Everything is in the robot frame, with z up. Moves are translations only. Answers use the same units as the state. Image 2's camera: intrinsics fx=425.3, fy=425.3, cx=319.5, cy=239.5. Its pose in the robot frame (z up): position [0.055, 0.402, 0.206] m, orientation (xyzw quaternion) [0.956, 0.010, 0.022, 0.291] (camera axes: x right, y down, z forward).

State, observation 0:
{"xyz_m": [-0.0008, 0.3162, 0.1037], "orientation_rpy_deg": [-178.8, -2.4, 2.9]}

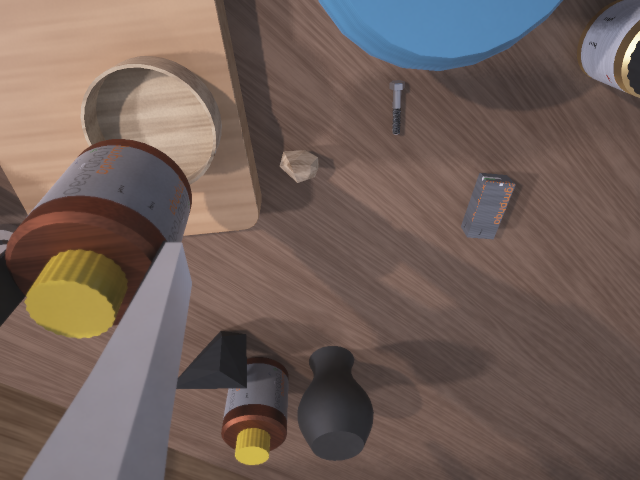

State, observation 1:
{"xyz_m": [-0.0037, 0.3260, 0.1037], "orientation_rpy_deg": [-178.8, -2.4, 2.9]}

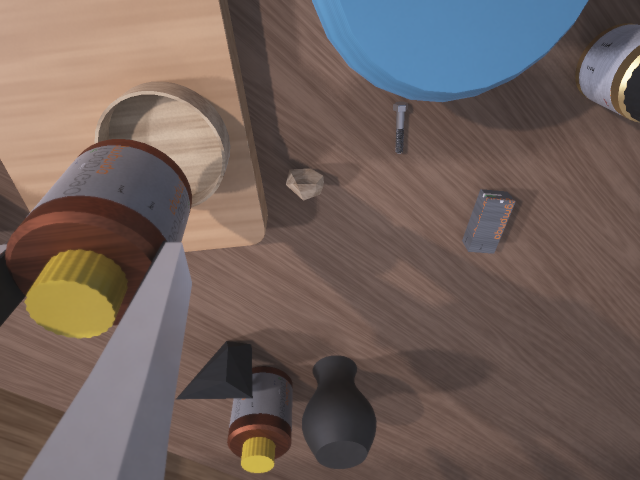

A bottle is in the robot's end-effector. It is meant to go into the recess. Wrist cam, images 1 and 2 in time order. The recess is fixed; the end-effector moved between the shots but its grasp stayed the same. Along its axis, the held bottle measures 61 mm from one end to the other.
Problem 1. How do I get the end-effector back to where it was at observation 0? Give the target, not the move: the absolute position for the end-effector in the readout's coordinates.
[-0.0008, 0.3162, 0.1037]
